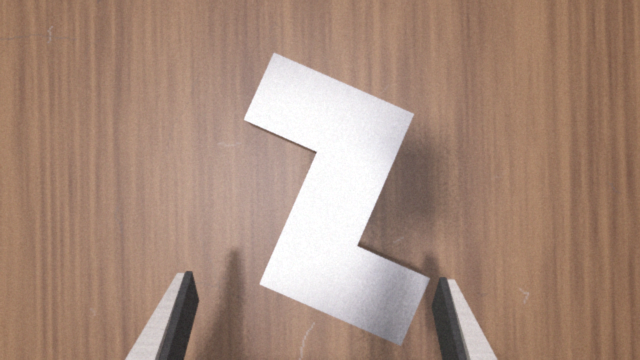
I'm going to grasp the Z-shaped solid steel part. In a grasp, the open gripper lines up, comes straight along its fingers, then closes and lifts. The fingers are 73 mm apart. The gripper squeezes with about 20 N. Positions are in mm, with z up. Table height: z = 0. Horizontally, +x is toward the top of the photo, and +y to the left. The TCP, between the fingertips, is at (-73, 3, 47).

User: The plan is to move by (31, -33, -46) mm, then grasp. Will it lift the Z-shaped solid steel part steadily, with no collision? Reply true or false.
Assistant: false
